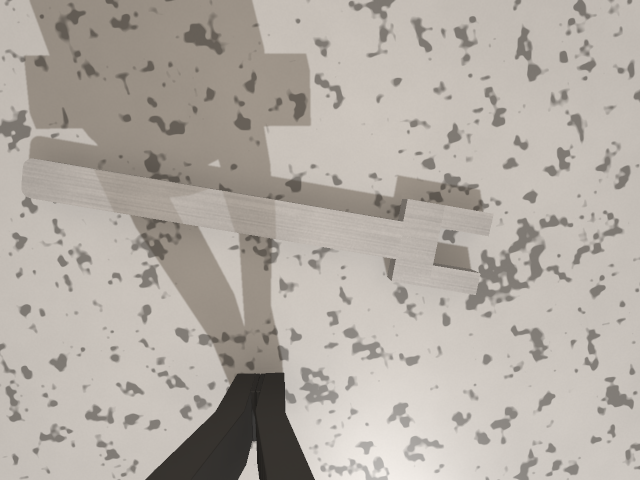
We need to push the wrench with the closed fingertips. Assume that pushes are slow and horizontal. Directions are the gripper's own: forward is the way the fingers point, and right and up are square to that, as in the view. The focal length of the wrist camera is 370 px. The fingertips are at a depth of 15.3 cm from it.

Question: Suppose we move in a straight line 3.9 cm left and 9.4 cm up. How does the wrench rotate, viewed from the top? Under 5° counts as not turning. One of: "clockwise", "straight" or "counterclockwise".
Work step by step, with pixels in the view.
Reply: The push goes from [261, 396] to [151, 165].
In the view, it goes mostly up.
The center of mass is at [281, 219].
The push's line passes left of the center of mass.
Pushing up, left of the center of mass, turns it clockwise.
Answer: clockwise
